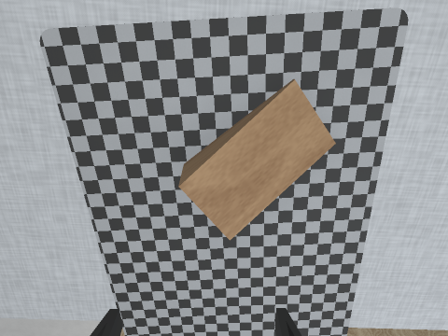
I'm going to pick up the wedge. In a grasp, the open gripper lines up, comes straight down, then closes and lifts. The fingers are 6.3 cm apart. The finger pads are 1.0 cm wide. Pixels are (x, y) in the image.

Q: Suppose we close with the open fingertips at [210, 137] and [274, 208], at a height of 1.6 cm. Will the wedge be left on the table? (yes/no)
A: no
